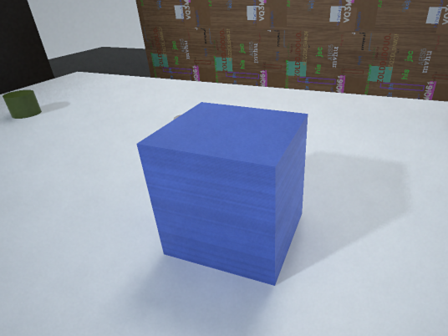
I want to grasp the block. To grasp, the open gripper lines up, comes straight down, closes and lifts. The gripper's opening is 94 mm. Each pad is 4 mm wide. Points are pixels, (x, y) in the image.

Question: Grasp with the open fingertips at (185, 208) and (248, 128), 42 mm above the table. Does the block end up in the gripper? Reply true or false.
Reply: true
